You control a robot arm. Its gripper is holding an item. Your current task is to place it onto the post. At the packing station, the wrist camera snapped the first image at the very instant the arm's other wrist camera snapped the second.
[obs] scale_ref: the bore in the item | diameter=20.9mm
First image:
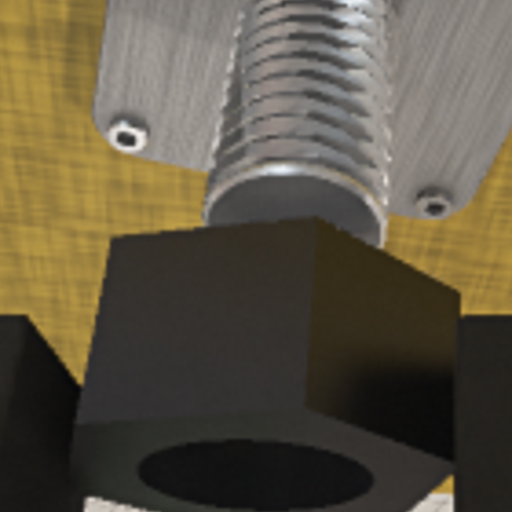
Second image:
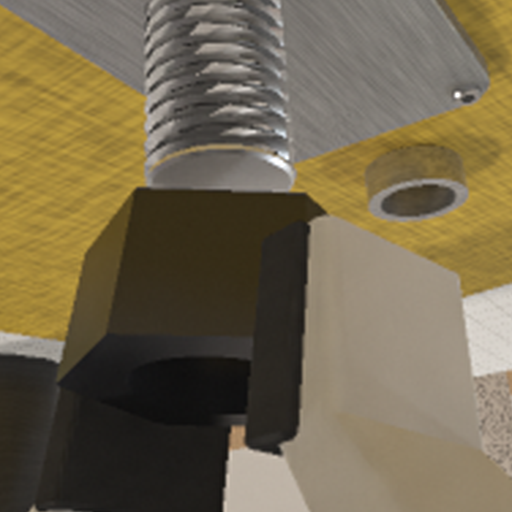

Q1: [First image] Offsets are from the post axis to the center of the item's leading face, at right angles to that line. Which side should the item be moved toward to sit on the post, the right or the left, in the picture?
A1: right
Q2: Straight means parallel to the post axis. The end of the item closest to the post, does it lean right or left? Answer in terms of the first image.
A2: It leans left.
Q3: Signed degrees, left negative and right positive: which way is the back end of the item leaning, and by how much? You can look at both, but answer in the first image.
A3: +2°
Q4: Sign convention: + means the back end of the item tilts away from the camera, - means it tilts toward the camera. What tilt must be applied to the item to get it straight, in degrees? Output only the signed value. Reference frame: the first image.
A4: -10
